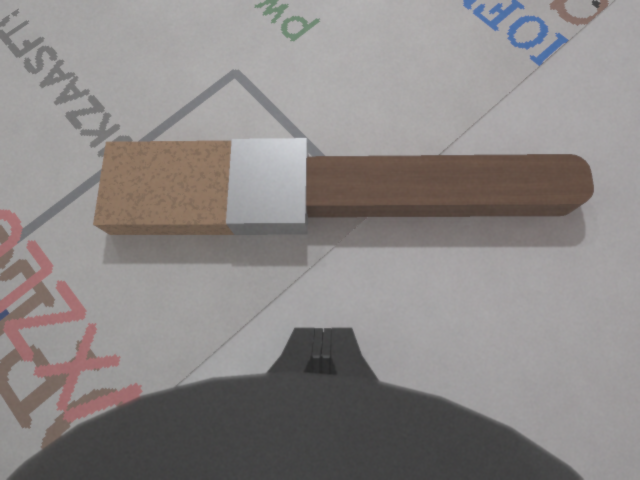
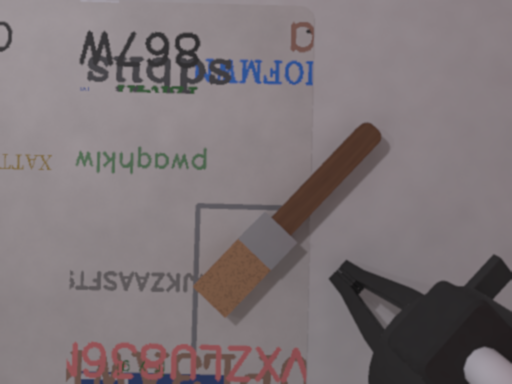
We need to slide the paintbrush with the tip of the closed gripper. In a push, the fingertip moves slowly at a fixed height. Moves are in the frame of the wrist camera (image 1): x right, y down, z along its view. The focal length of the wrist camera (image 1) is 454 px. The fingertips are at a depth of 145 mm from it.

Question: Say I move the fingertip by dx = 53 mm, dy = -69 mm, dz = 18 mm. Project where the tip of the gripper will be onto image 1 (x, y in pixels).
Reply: (471, 140)

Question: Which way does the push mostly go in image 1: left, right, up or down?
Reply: up

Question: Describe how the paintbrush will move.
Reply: It slides, and turns counterclockwise by about 20° (seen from above).

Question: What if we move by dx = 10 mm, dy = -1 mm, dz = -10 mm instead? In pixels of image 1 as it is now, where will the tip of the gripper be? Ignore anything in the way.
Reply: (356, 347)
